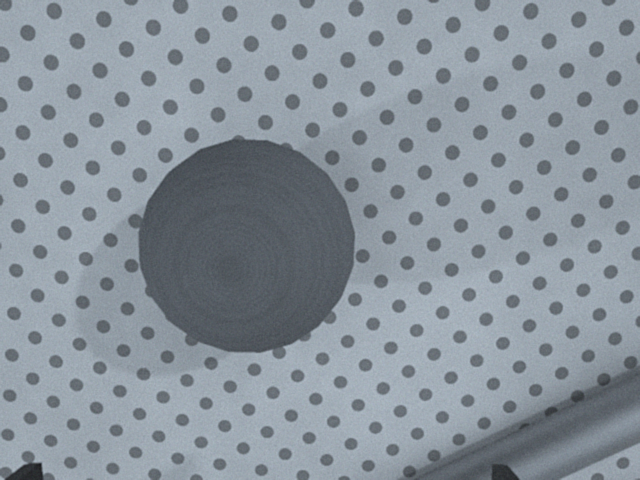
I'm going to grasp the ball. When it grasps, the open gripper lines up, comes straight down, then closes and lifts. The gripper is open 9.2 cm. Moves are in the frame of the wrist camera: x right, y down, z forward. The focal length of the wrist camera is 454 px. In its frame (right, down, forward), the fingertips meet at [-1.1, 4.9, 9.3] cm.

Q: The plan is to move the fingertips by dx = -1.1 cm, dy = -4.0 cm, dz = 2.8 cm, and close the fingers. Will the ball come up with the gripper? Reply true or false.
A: false

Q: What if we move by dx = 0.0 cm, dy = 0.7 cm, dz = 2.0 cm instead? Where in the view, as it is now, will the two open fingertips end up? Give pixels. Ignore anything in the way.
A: [91, 464] and [461, 465]

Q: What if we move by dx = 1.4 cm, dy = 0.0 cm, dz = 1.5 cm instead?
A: [141, 443] and [528, 445]
